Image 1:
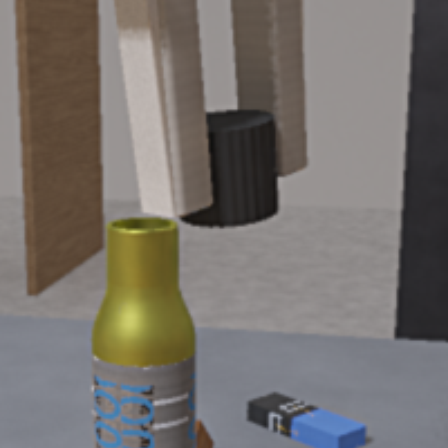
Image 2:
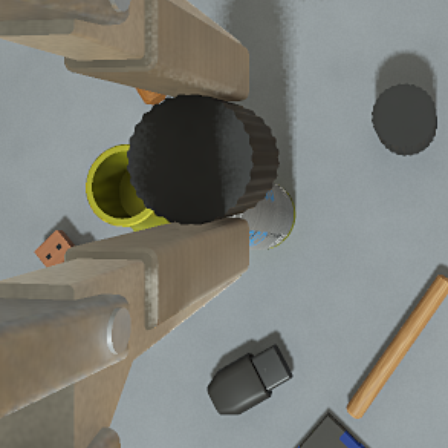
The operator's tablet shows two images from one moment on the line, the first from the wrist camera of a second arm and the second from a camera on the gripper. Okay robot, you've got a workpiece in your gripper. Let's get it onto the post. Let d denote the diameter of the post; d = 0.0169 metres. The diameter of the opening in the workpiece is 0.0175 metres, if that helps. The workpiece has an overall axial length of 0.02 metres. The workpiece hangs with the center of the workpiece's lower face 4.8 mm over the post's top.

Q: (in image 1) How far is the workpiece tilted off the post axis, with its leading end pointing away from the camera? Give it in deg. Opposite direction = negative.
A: 5.8
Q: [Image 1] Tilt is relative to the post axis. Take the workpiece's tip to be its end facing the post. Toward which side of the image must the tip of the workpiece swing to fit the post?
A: Left
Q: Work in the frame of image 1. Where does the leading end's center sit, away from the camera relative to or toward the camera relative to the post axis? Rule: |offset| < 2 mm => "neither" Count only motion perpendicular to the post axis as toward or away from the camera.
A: toward
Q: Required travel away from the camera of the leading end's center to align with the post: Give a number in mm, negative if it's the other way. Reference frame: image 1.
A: 12
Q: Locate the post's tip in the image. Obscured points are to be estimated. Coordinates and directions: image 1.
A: [142, 223]
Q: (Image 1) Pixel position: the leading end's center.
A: [228, 212]
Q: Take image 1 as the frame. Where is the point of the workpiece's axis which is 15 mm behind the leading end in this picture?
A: [224, 144]
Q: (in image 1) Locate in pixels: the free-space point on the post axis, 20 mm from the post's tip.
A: [141, 136]
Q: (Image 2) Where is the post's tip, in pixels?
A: [123, 184]
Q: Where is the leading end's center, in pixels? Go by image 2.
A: [224, 159]
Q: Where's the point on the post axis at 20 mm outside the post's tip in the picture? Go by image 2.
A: [74, 173]
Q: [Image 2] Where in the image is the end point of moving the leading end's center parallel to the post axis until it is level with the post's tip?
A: [231, 162]
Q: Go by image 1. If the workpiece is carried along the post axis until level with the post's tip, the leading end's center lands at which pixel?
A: [228, 234]
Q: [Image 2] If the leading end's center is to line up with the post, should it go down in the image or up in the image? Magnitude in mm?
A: down, 11 mm
